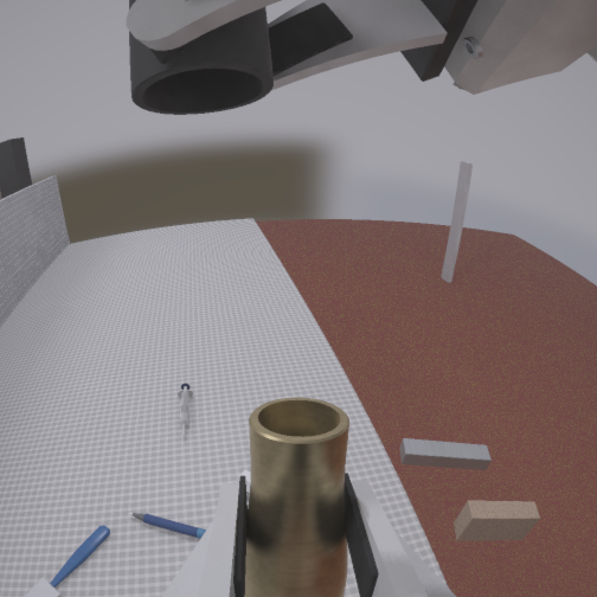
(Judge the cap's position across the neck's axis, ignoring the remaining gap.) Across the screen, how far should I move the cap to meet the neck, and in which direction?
14.7 mm to the right
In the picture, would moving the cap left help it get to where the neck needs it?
No
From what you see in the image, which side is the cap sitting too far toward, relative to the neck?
The left
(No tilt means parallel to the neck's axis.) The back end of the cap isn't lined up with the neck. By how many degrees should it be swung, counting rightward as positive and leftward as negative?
+3°
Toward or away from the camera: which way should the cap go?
Toward the camera
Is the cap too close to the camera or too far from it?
Too far
